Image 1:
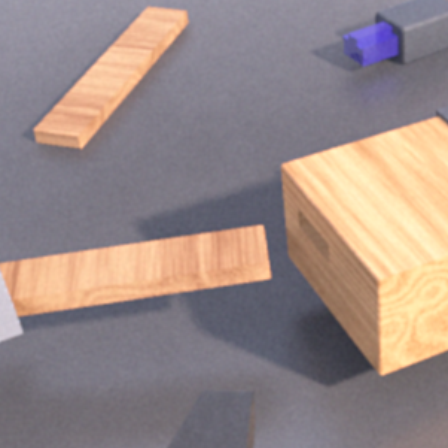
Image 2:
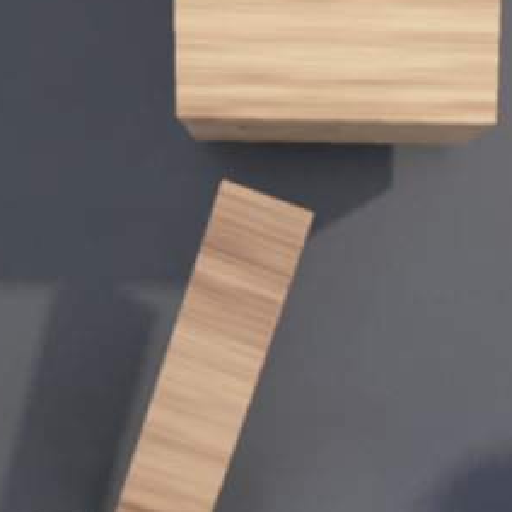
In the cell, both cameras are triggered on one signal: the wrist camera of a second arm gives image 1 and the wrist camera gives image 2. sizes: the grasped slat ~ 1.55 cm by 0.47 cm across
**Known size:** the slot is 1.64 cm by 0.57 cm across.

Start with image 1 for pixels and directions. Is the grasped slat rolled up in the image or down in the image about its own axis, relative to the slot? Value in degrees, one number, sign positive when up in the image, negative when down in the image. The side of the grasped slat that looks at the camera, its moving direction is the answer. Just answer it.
4.5
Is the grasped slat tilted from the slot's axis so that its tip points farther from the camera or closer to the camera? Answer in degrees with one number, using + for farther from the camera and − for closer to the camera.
-16.4
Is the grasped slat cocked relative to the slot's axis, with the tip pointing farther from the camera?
No
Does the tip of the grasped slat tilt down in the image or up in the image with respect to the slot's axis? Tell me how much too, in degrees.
Down, 9.9°
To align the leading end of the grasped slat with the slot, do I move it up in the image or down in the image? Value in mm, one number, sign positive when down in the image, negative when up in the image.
0.0
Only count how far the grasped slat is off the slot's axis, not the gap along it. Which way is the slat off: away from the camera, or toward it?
away
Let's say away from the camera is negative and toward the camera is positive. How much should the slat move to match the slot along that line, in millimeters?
+4.6 mm
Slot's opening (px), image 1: (313, 235)
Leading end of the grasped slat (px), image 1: (266, 251)
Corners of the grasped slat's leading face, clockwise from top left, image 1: (263, 225), (265, 241), (270, 278), (268, 261)
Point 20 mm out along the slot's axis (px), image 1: (233, 262)
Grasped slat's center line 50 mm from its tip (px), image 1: (51, 283)
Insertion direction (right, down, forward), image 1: [0.89, -0.31, 0.34]
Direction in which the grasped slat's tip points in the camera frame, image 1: [0.99, -0.15, 0.06]
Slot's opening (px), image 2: (290, 128)
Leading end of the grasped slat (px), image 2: (268, 196)
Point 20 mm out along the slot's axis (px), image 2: (289, 254)
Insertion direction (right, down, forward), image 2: [0.01, -0.98, -0.18]
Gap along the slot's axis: 10.6 mm
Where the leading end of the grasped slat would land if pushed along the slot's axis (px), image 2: (268, 130)
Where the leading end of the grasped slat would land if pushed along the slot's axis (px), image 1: (307, 237)
